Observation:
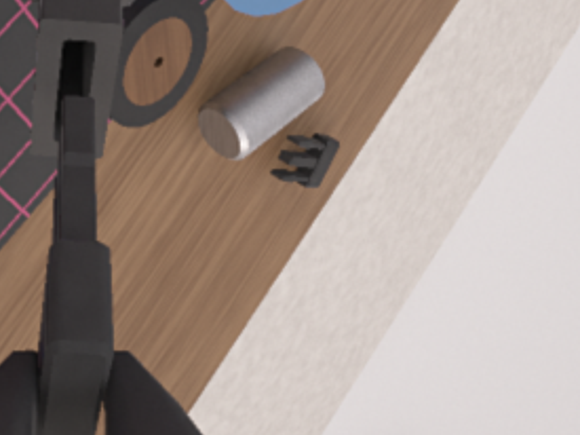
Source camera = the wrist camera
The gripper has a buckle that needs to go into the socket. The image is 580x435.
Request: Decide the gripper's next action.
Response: It's lined up and straight, so guide it straight in.
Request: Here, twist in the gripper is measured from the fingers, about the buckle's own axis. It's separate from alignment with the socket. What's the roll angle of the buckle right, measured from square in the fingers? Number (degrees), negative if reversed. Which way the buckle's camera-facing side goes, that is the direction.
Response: 4
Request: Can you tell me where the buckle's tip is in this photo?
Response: [73, 144]
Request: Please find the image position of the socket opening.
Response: [73, 94]
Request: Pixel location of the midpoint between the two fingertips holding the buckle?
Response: [71, 361]
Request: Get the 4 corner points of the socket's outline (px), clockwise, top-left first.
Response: [62, 38], [97, 41], [83, 143], [52, 141]
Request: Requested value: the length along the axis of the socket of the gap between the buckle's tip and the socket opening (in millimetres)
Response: 11.5
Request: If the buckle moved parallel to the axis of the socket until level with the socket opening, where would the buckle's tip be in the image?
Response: [73, 95]
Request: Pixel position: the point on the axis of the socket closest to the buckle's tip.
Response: [72, 143]
